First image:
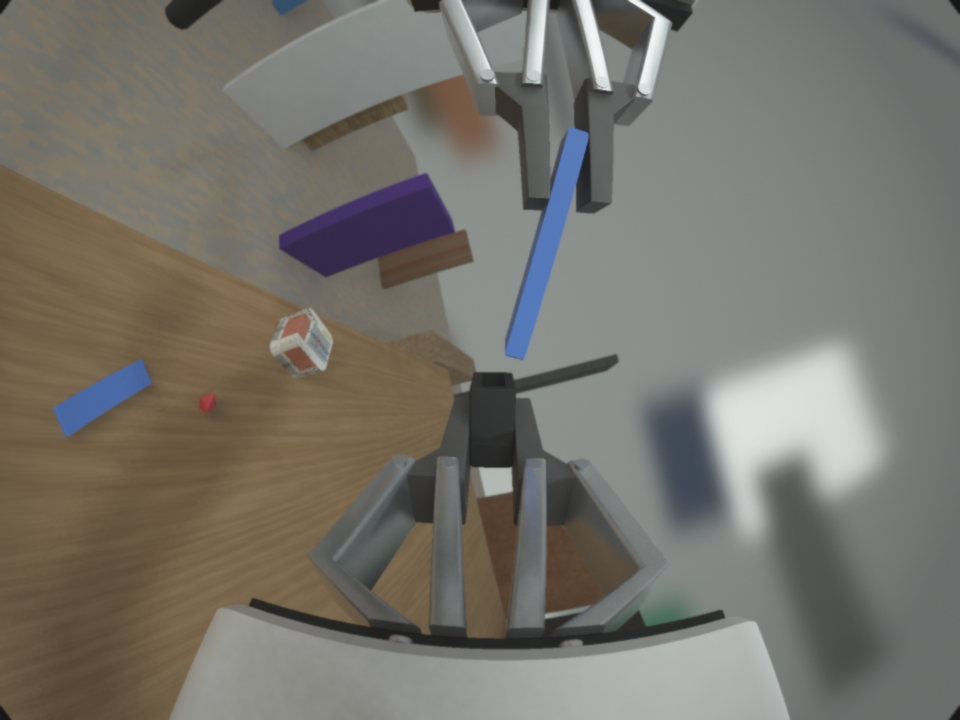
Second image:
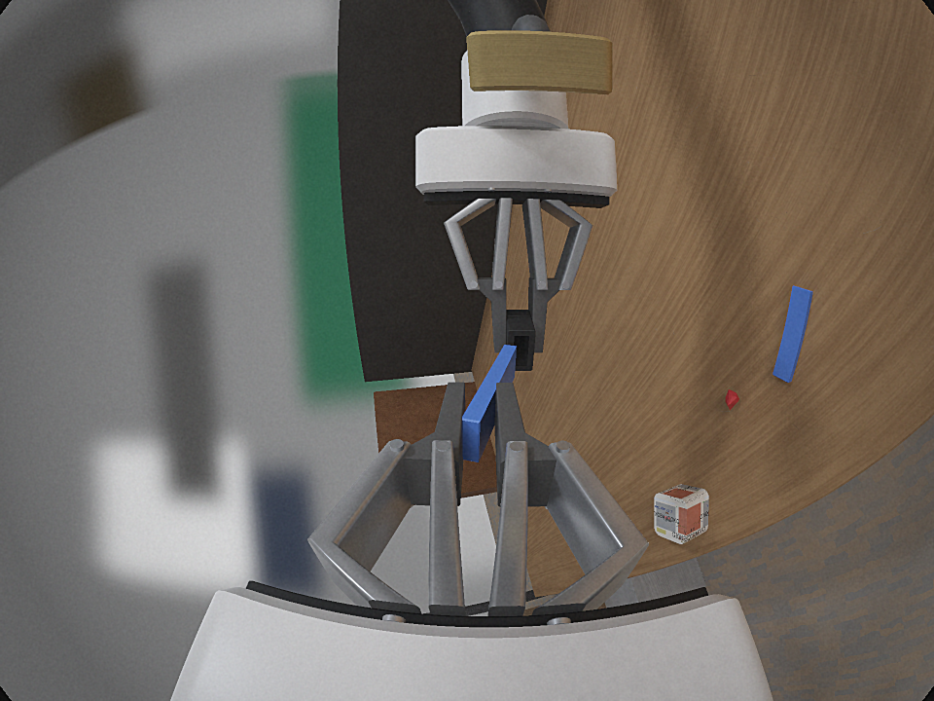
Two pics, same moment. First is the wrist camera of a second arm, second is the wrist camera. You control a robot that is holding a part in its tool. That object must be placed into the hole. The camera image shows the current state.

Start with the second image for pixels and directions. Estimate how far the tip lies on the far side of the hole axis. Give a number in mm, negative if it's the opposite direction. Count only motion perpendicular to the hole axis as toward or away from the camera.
-2.1
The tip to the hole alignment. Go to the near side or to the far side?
Far side
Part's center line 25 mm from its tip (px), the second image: [501, 378]
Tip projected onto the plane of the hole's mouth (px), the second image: [508, 350]
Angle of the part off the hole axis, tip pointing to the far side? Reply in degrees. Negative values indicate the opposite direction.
12.1
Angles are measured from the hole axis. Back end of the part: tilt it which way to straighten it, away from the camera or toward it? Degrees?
Away from the camera, 12.1°
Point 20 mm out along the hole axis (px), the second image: [524, 369]
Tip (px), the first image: [513, 349]
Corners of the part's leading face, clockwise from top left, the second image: [505, 345], [515, 346], [513, 375], [503, 374]
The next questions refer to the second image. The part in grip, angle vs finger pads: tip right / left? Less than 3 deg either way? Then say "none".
Right
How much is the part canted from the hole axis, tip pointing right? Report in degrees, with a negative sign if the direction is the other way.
12.4
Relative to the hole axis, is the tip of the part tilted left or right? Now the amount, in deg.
Right, 12.4 deg
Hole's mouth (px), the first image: [493, 379]
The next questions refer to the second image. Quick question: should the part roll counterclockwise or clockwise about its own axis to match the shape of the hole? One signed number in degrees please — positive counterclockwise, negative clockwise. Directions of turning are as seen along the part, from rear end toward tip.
0.5
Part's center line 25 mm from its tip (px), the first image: [532, 286]
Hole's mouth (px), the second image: [520, 351]
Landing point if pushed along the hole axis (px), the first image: [512, 380]
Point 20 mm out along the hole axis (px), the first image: [493, 327]
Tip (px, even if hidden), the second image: [509, 360]
